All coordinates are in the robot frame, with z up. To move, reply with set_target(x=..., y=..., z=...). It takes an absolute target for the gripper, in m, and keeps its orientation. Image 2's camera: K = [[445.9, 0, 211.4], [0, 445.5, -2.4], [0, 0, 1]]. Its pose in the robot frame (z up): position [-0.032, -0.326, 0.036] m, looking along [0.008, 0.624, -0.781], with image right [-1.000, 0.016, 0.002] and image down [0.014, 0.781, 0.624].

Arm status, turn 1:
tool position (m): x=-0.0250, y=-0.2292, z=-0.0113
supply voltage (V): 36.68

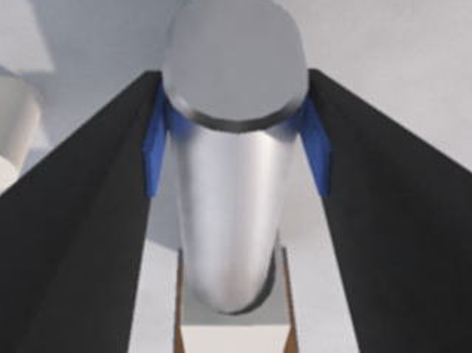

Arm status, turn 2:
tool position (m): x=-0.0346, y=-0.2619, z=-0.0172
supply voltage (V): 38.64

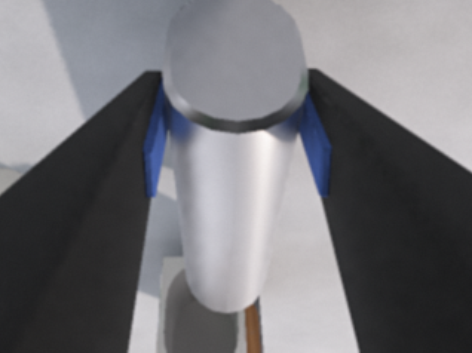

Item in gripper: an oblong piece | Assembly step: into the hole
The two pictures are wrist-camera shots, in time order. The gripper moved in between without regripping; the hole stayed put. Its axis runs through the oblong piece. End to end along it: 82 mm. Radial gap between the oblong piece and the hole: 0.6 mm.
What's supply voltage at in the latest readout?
38.64 V
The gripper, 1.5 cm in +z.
set_target(x=-0.0346, y=-0.2619, z=-0.0022)
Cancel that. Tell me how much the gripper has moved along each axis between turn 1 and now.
x=-0.0096, y=-0.0327, z=-0.0059
